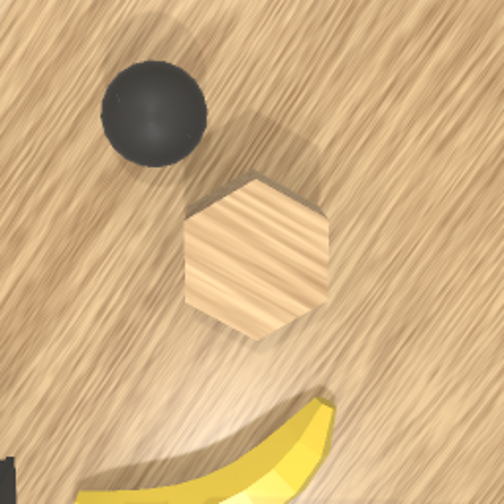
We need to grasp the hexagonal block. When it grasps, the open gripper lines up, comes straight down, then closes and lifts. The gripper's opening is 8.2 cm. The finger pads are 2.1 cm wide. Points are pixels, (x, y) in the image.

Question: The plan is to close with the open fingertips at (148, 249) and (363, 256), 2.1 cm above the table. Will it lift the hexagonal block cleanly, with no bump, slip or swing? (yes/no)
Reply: yes
